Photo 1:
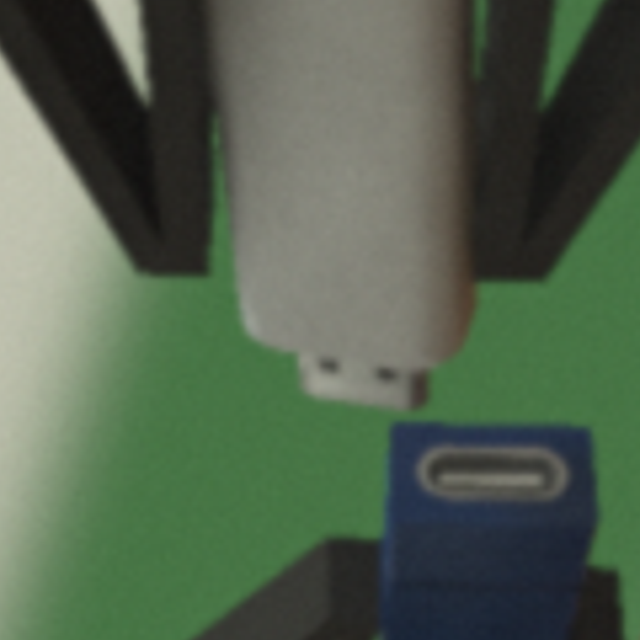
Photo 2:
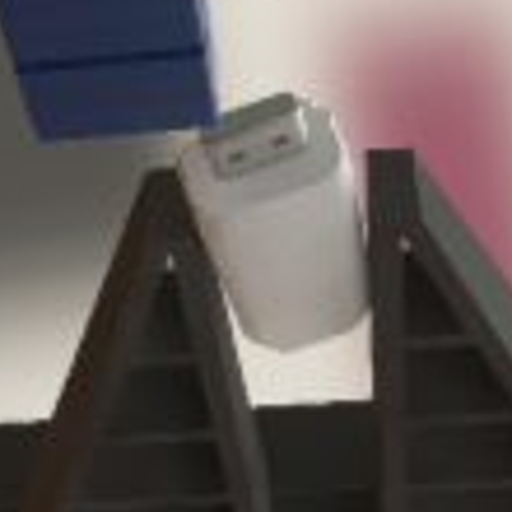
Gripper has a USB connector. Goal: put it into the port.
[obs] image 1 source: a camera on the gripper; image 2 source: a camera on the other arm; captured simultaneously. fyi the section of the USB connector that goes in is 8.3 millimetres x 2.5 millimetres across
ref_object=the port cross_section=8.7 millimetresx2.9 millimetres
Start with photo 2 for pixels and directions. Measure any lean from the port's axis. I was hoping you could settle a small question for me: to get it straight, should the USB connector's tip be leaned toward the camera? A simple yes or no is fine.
No
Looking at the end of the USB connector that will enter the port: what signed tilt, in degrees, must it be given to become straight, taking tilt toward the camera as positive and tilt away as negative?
-8°
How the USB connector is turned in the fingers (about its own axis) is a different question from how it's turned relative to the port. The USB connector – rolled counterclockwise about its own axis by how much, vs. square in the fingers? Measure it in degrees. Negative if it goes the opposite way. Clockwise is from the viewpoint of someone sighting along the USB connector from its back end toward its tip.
-14
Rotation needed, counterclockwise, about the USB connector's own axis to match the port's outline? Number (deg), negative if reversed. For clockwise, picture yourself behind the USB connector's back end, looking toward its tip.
14
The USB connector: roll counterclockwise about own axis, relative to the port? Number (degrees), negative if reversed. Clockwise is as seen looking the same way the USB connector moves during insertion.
-14
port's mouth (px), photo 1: [492, 473]
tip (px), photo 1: [365, 392]
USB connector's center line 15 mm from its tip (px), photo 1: [353, 214]
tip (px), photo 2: [247, 116]
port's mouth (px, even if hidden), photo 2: [126, 93]
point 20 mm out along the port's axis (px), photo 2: [161, 239]
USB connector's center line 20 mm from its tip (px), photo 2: [281, 223]
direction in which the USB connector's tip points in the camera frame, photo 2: [-0.22, -0.53, -0.82]
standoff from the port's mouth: 6 mm
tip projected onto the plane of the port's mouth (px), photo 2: [239, 63]
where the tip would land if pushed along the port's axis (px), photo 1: [362, 446]
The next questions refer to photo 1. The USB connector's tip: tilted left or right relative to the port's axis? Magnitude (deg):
5 degrees right
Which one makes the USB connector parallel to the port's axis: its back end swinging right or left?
right
